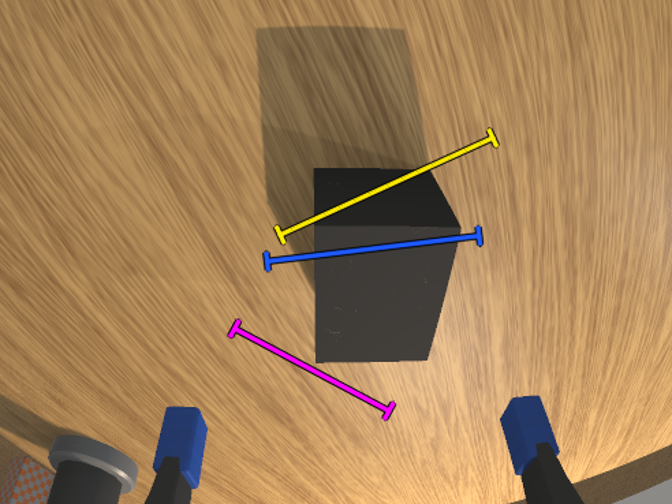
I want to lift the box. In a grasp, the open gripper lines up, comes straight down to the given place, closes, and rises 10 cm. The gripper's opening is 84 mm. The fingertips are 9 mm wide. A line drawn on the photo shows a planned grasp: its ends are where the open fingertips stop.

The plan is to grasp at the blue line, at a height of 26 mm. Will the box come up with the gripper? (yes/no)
yes
